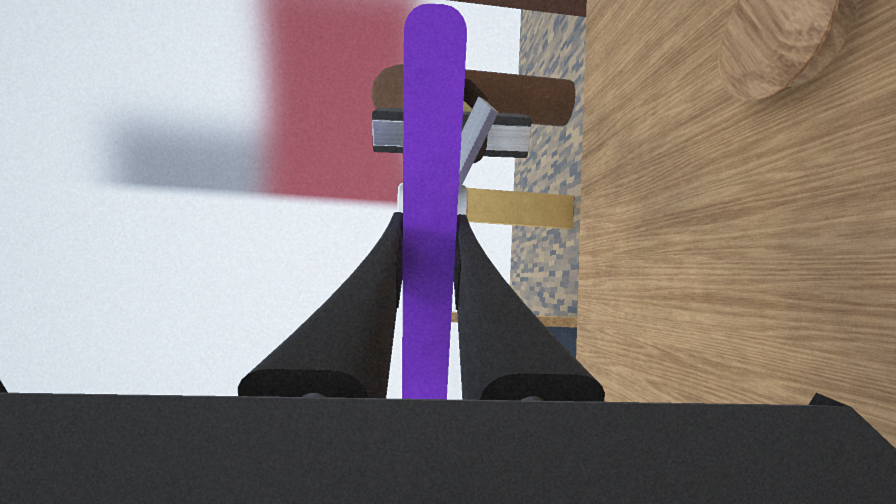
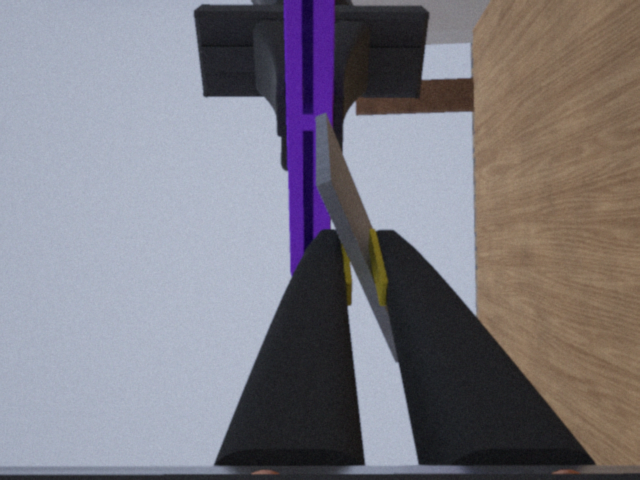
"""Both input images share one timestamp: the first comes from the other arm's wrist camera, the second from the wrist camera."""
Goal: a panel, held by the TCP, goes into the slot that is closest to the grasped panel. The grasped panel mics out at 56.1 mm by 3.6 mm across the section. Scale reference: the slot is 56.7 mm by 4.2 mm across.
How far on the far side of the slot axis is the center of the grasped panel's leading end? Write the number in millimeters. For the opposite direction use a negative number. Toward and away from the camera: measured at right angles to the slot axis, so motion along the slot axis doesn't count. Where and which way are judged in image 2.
-14
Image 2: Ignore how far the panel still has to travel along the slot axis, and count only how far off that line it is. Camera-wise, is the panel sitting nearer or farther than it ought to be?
nearer
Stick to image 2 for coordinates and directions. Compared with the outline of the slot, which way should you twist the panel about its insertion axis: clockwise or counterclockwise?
Twist it clockwise.
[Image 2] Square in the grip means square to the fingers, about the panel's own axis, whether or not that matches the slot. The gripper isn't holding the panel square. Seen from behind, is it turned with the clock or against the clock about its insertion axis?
It's turned against the clock.
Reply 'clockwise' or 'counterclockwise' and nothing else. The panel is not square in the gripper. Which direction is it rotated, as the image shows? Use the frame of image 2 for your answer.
counterclockwise
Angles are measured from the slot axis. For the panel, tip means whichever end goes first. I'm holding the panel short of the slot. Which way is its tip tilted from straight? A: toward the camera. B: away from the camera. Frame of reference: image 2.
A
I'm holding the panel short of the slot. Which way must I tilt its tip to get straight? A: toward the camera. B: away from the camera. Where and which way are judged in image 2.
B
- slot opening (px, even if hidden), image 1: (430, 144)
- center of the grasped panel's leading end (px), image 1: (464, 171)
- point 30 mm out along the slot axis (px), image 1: (430, 133)
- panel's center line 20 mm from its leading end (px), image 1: (462, 160)
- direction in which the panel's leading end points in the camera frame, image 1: [0.03, 0.41, -0.91]
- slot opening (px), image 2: (308, 199)
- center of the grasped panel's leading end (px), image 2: (351, 189)
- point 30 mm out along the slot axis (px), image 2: (307, 231)
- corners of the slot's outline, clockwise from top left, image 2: (302, 130), (313, 130), (313, 260), (303, 260)
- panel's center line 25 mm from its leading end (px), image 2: (356, 221)
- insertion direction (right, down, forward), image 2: [-0.01, -0.45, 0.89]
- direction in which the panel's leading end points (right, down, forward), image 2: [-0.01, -0.48, 0.88]
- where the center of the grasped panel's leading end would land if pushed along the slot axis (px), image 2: (347, 163)
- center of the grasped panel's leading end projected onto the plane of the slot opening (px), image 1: (469, 186)
